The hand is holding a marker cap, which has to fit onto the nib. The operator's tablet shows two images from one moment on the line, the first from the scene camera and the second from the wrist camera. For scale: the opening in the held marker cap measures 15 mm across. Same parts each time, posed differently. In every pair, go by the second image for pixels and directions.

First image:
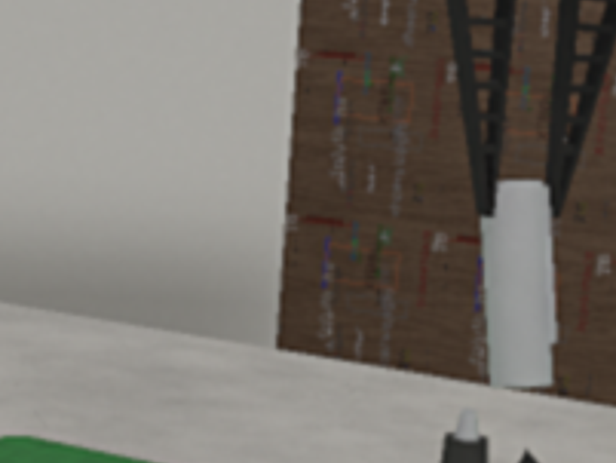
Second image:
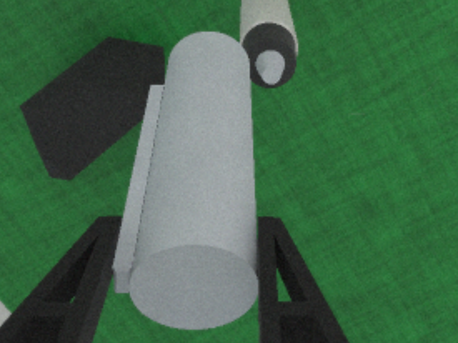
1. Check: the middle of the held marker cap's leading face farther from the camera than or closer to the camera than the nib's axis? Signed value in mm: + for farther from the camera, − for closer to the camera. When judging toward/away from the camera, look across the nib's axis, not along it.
-4.6
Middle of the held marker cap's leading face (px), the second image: x=209, y=66

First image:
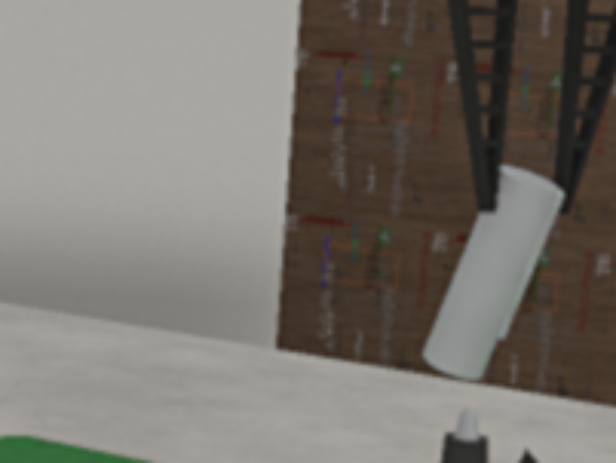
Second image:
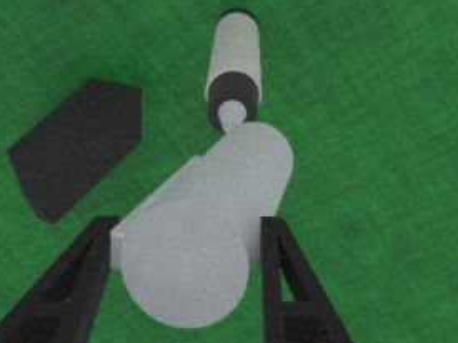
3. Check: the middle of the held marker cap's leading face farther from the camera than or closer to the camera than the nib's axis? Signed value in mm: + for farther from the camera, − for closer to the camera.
+2.1
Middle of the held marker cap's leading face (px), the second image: x=255, y=159

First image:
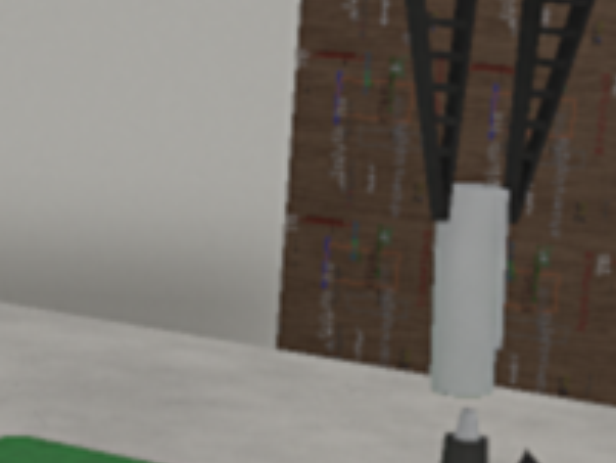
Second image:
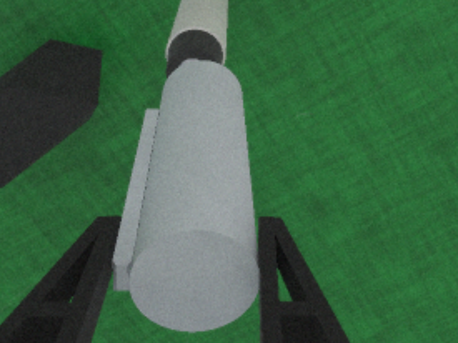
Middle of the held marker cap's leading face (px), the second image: x=202, y=96

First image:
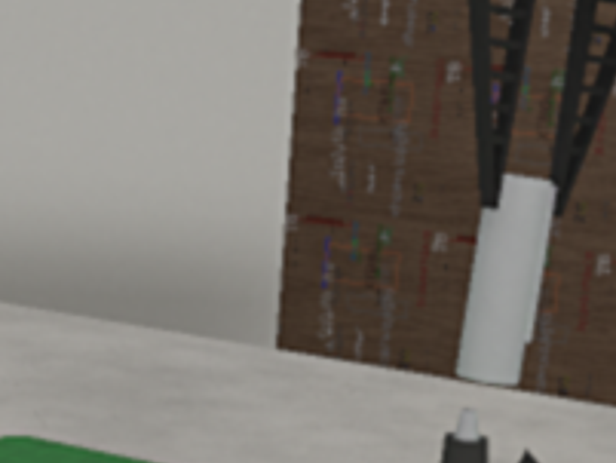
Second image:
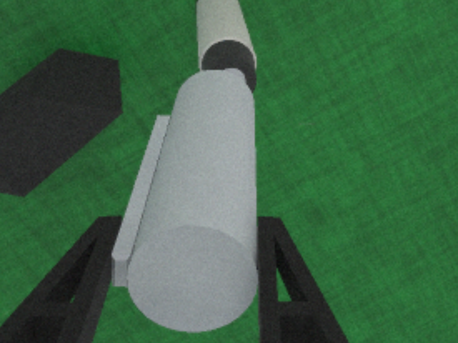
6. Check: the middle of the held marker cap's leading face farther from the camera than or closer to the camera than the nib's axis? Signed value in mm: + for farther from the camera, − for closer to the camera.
-1.5
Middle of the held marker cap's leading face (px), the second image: x=215, y=105

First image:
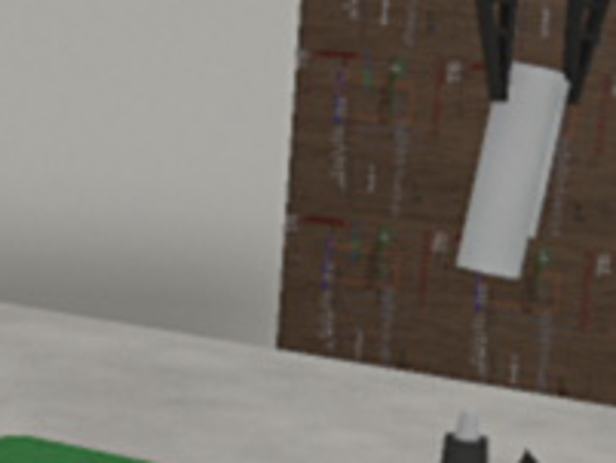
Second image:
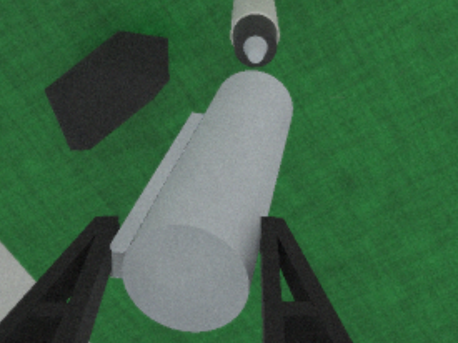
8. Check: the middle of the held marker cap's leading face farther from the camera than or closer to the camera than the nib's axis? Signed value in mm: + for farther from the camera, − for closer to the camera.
-1.8
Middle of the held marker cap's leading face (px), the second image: x=253, y=106
